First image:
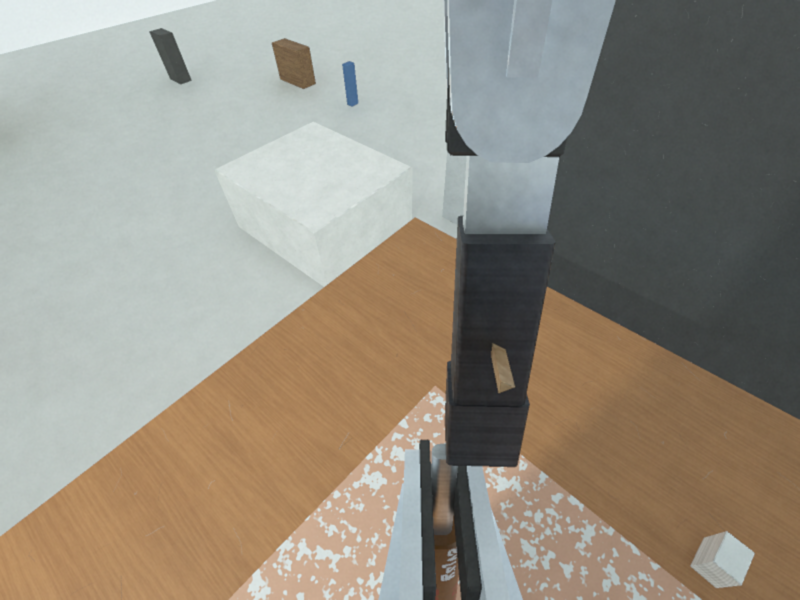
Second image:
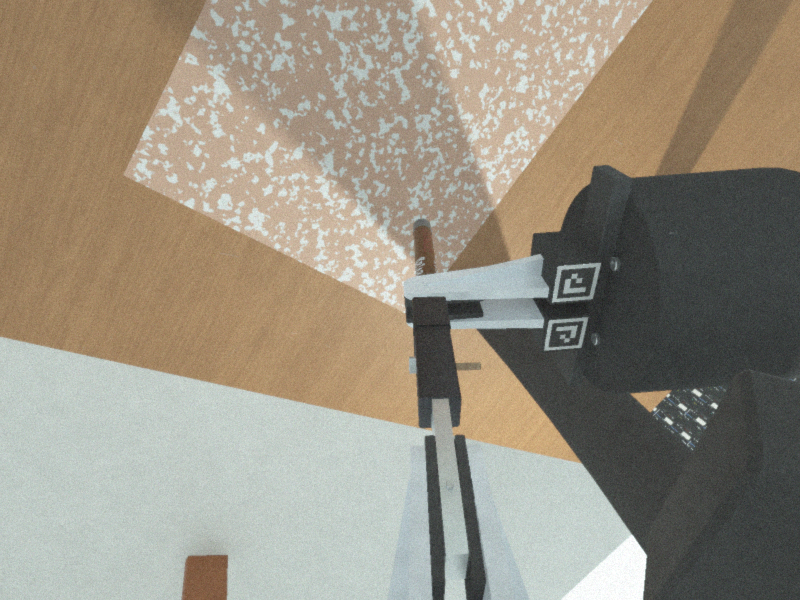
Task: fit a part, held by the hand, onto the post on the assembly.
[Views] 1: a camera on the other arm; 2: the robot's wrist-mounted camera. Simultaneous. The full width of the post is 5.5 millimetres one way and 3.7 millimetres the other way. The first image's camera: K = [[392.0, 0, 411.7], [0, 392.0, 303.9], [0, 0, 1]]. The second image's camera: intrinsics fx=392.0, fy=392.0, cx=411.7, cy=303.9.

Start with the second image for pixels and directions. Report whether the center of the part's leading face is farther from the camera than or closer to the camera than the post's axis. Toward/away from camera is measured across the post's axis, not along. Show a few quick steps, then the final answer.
The second image: leading end at [428, 312], post at [430, 323]
The first image: leading end at [478, 441], post at [445, 451]
Let g be the gap along the axis, d the offset away from the second image's camera, and s the offset to the right in the second image
s ≈ -0.3 mm
In the second image it looks -4.0 mm out along the axis: 0.6 g + 0.8 d = -4.0
In the first image it looks 6.5 mm across the axis (right is positive): -0.99 d + 0.16 s = 6.5
Solving: g = 2.2 mm, d = -6.6 mm
So: Closer
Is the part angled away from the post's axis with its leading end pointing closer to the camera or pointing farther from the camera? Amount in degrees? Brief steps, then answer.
If it were straight, the part would be seen about 35° from end-on
It's seen about 36° from end-on
Its back end leans 36 - 35 = 1° farther from the camera, so its leading end points closer to the camera
So: 1 deg closer
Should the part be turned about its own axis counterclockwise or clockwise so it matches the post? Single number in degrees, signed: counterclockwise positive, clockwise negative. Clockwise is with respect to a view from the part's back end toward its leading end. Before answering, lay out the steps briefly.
Across its leading end, its midline runs from [412, 312] to [445, 311]
Matched to the post, that would run from [412, 313] to [445, 310]
So it's rolled about 2° clockwise
So: 2
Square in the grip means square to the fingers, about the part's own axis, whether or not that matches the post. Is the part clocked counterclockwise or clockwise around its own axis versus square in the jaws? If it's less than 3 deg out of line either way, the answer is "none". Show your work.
Across its leading end, its midline runs from [412, 312] to [445, 311]
Square in the fingers, that would run from [412, 312] to [445, 311]
So it's rolled about 0°
So: none
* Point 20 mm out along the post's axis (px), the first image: [450, 376]
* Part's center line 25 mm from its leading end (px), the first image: [490, 342]
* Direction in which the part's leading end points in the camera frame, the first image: [0.02, 0.85, 0.53]
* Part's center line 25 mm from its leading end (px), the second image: [434, 360]
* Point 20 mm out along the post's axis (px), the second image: [434, 359]
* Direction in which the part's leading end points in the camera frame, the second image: [-0.03, -0.57, 0.82]
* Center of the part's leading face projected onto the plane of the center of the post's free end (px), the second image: [428, 308]
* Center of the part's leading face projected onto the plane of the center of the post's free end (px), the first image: [478, 449]
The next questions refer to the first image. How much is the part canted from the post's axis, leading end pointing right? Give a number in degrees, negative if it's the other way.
1
